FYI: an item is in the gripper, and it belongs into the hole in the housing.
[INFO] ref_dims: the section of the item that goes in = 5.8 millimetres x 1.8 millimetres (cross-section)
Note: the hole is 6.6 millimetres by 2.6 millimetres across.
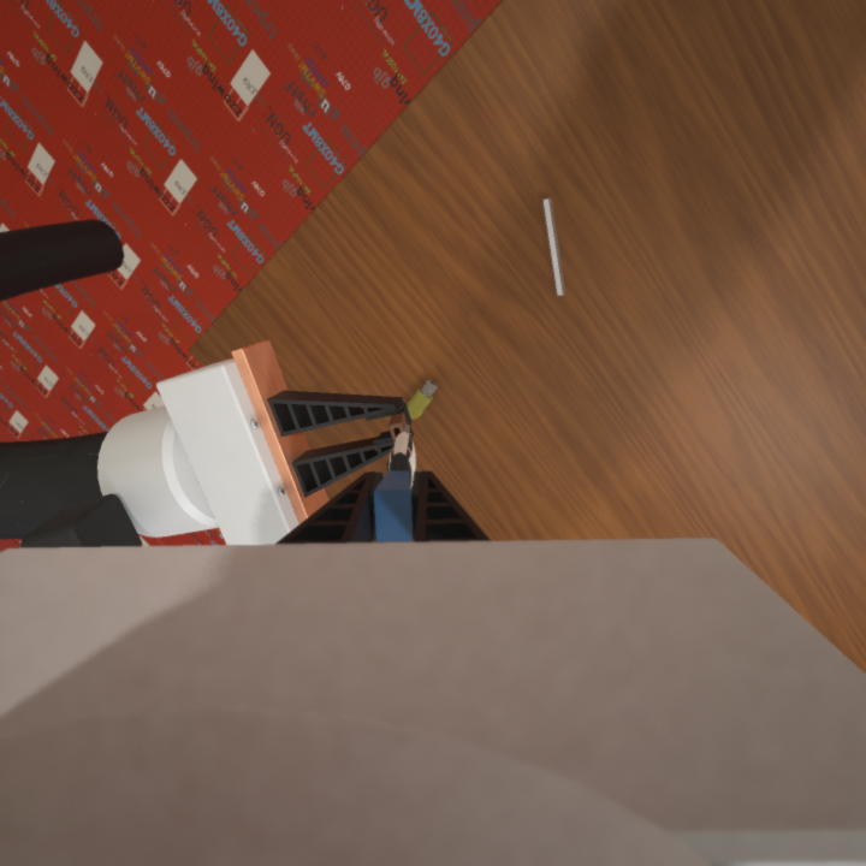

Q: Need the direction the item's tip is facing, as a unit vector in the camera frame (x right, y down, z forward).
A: [0.00, -0.28, 0.96]
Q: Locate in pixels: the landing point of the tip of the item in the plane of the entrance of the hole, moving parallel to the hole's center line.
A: [411, 414]
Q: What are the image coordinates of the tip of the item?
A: [407, 432]
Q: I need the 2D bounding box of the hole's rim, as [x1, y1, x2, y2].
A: [393, 427, 402, 442]
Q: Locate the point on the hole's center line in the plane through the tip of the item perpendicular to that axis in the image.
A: [392, 455]
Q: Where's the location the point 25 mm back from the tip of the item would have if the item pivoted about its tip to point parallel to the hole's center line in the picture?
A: [403, 454]
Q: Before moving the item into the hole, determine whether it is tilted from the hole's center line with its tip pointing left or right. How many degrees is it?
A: 0 deg
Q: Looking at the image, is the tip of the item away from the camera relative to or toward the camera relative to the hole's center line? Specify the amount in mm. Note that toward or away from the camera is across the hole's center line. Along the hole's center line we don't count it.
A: 9.8 mm toward
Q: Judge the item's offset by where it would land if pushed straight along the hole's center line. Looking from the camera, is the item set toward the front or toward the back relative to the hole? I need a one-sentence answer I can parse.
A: It is set toward the front.
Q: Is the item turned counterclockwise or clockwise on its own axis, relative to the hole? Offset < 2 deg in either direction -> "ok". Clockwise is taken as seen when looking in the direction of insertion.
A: clockwise
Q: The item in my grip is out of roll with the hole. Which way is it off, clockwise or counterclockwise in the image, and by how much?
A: Clockwise, by 15°.
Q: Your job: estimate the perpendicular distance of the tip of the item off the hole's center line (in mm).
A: 10.4
